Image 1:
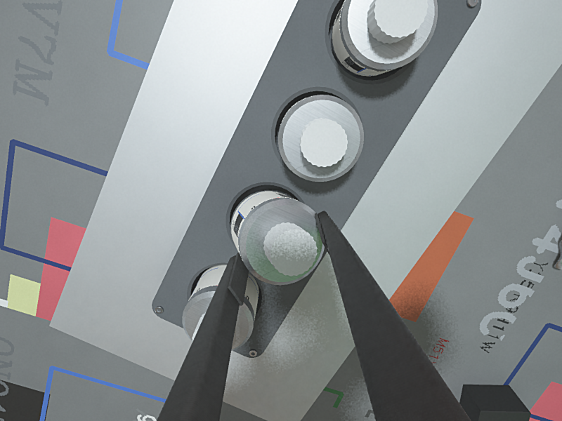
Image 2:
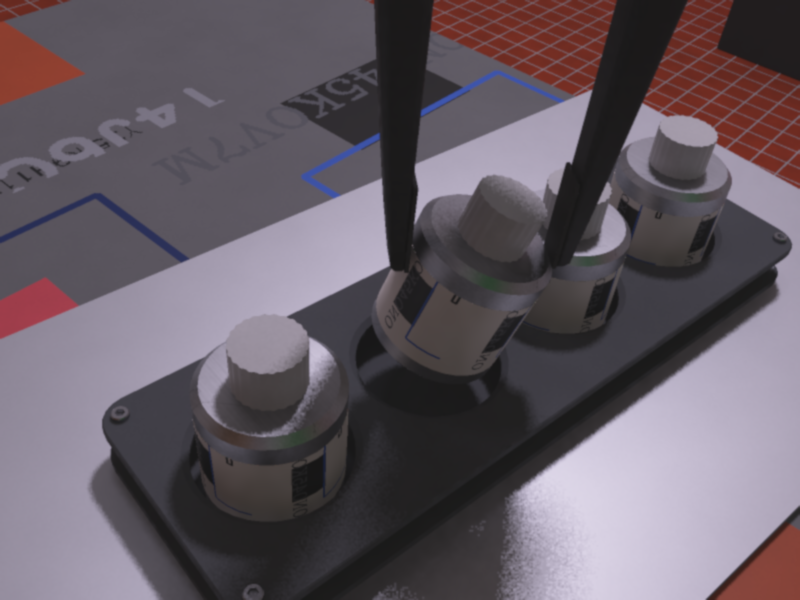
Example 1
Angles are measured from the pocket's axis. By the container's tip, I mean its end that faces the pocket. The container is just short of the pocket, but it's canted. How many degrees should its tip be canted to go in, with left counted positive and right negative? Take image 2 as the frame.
-18°
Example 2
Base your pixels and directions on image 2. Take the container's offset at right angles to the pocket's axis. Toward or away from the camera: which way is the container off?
Away from the camera
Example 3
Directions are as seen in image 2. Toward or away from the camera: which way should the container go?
Toward the camera
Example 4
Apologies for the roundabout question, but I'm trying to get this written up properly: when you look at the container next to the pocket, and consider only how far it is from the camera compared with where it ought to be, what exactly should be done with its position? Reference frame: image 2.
Move it closer to the camera
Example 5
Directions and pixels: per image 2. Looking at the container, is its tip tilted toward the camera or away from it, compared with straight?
toward
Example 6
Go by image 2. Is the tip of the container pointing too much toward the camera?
Yes
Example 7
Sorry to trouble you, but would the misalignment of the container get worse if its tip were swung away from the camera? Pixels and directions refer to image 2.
No
